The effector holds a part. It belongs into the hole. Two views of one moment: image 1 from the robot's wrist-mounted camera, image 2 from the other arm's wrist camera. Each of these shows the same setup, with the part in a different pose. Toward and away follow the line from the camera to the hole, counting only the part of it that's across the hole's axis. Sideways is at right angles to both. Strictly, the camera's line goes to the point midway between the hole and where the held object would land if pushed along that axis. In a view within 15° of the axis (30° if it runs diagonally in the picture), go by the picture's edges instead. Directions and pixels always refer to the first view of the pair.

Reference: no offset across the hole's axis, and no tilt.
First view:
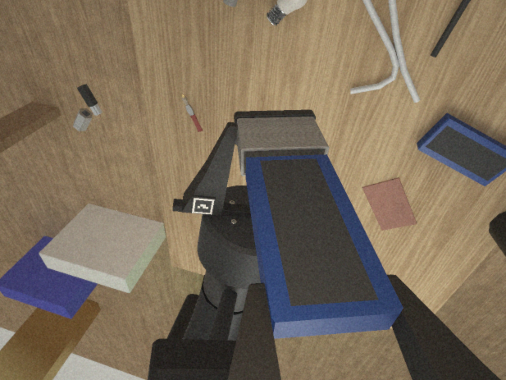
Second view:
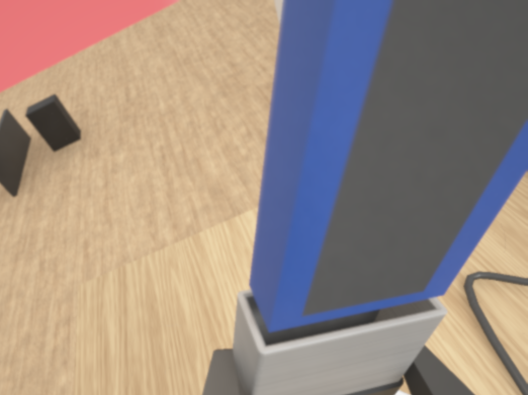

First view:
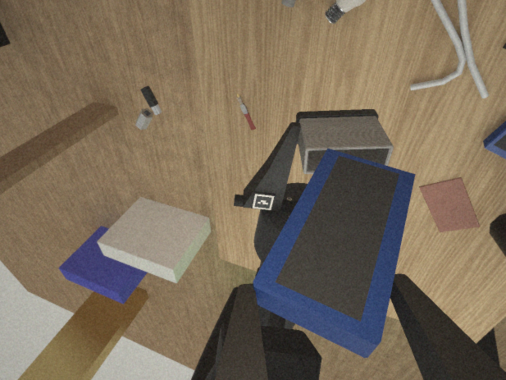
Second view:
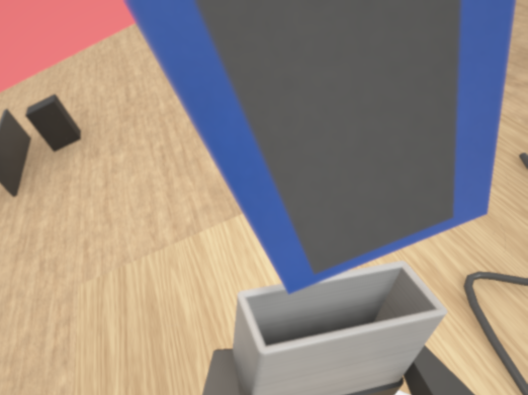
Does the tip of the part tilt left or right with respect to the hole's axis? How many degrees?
24° right
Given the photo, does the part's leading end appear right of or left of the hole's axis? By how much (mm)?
8.3 mm right
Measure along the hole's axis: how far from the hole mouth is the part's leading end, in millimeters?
17.1 mm
